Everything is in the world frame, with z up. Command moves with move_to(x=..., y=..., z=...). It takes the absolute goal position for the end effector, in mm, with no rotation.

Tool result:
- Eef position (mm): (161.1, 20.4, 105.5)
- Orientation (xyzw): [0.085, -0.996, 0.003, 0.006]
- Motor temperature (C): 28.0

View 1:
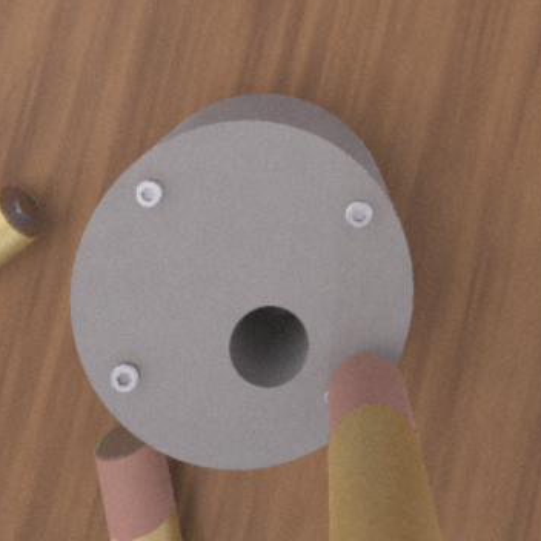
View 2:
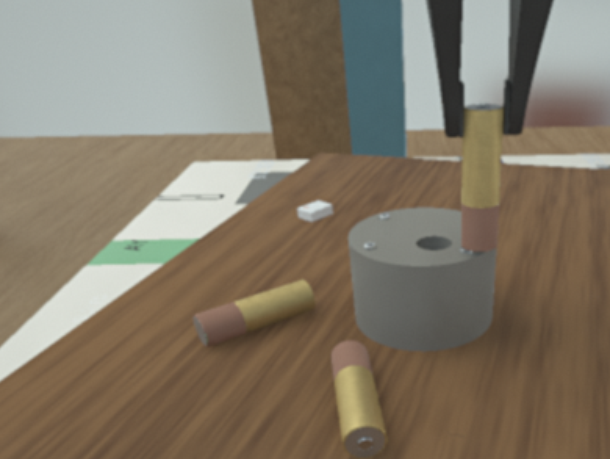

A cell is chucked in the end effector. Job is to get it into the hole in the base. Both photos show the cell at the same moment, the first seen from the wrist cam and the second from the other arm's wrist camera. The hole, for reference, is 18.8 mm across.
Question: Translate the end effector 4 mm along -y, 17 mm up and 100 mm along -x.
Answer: move_to(x=61.1, y=16.4, z=122.5)
